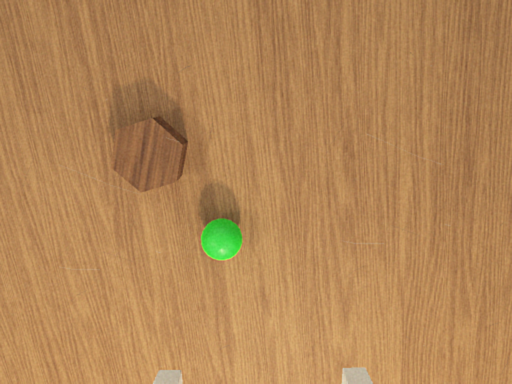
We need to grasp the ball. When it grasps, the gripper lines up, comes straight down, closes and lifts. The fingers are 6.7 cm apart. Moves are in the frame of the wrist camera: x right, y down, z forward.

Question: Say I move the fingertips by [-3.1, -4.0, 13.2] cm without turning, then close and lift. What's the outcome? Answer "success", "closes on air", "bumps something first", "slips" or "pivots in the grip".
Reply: success

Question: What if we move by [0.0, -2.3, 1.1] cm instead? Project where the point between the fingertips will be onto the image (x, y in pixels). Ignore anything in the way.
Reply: [261, 316]

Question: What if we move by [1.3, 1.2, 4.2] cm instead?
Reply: [283, 361]
